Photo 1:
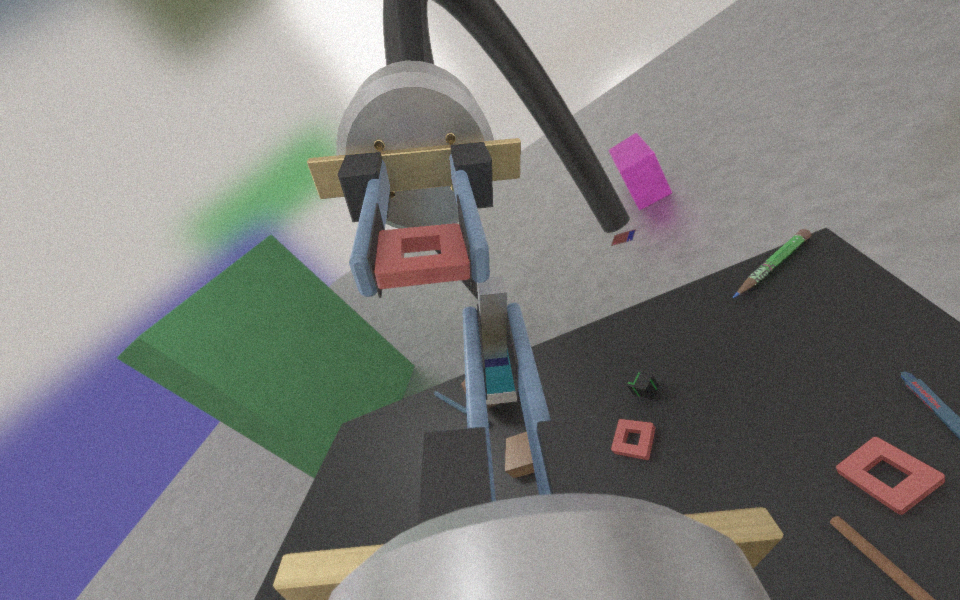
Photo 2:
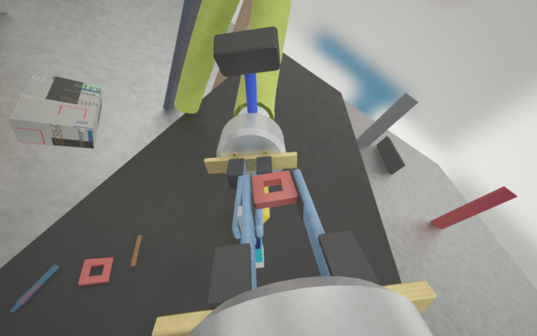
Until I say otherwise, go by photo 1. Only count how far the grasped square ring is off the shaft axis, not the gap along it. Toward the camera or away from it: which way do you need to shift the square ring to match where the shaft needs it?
Away
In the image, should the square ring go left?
No
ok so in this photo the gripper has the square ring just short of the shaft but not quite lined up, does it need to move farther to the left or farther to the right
farther to the right
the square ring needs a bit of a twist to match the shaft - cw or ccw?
cw
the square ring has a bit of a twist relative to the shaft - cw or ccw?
ccw
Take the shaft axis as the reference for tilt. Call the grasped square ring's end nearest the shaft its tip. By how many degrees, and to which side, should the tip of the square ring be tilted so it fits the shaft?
2.0° to the right
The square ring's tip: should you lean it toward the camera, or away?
away
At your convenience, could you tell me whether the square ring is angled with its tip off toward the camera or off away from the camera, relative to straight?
Toward
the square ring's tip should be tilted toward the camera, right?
no
